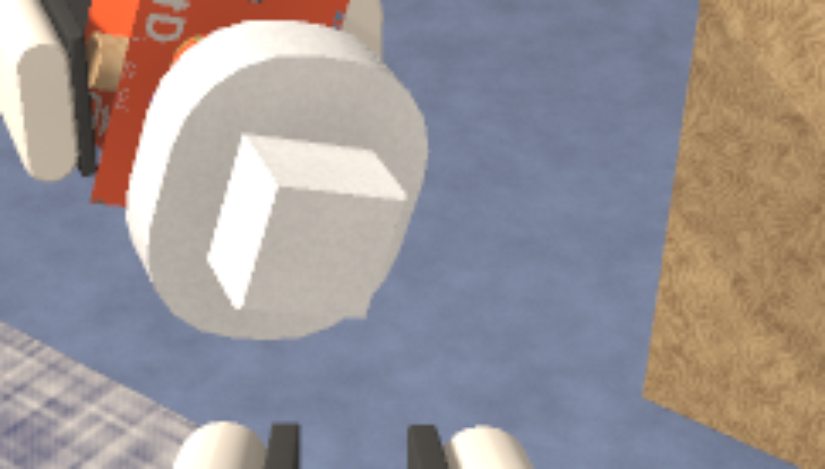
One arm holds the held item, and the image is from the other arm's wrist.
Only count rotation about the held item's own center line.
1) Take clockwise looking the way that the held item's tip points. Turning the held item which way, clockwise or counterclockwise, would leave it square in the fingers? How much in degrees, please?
Clockwise, 18°

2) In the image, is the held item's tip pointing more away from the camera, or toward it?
Toward

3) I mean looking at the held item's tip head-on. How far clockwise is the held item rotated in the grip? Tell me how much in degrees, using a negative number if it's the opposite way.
18

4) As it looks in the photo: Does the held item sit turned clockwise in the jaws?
Yes

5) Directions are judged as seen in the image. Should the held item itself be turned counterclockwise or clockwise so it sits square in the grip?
Counterclockwise
